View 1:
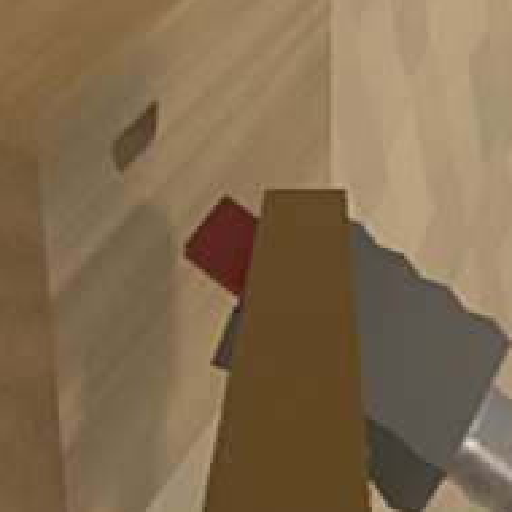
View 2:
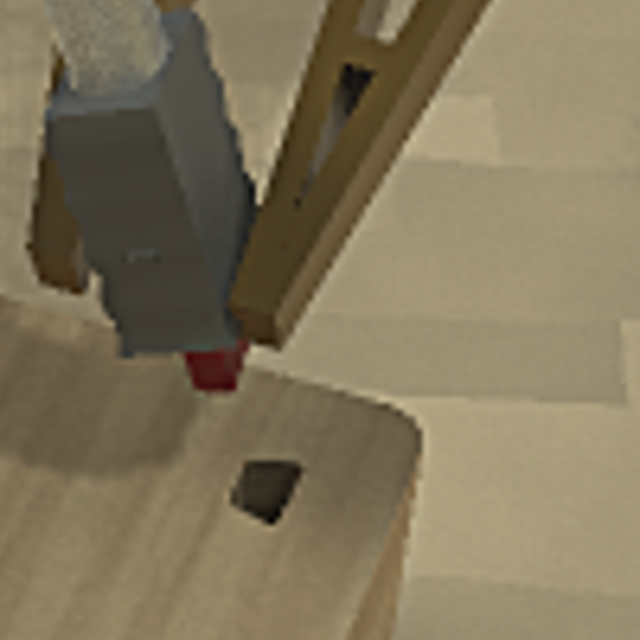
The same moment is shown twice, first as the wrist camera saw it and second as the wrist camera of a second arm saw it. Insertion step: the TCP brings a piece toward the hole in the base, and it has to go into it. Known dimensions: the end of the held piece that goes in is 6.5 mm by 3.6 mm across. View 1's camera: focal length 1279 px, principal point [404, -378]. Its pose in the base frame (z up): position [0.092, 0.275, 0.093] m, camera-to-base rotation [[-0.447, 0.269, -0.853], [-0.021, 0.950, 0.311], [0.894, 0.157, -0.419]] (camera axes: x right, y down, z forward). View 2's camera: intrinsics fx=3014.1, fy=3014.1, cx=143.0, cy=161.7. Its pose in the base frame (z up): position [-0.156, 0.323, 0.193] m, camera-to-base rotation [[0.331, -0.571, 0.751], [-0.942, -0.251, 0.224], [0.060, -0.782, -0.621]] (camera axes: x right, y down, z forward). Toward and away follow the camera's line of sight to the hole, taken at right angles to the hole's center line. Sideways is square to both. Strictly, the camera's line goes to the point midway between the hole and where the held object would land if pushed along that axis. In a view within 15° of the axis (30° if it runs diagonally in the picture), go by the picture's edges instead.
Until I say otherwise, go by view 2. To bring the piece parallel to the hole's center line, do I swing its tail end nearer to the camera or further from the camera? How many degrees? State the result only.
4 degrees nearer
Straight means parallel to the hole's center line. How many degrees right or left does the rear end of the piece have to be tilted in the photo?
20° right.
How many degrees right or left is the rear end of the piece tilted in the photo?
20° left.
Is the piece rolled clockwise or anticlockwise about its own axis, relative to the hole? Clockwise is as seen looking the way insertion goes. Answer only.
Anticlockwise
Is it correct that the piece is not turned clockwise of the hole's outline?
Yes
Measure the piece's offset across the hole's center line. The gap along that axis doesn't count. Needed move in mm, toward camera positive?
3 mm
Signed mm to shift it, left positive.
-4 mm
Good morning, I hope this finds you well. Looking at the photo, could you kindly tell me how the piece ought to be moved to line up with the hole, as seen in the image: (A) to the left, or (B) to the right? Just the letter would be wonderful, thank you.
B
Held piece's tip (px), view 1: [202, 227]
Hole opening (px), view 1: [137, 139]
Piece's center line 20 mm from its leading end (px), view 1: [380, 363]
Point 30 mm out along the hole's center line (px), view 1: [417, 252]
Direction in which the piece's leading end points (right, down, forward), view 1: [-0.84, -0.47, 0.28]
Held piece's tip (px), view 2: [221, 370]
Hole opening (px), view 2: [263, 486]
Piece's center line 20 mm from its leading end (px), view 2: [152, 162]
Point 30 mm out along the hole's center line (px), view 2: [298, 192]
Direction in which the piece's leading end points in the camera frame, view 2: [0.27, 0.81, 0.51]
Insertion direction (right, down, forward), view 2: [-0.06, 0.78, 0.62]
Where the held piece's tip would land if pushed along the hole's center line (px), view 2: [212, 452]
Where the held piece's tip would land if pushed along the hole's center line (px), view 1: [126, 195]
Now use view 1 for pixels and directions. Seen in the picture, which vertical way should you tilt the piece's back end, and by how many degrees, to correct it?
Up, 13°
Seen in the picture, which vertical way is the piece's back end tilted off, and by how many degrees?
Down, 13°
